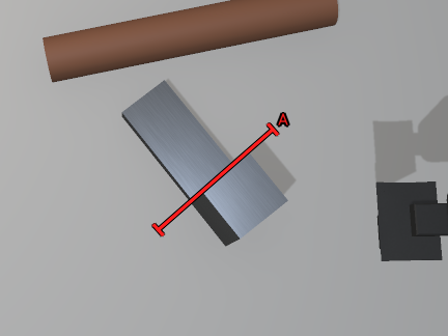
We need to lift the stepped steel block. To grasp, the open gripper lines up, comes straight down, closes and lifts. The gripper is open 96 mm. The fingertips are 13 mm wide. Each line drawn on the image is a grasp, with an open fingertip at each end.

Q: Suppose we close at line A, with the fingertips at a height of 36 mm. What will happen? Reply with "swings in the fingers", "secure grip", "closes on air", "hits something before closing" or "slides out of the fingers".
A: secure grip
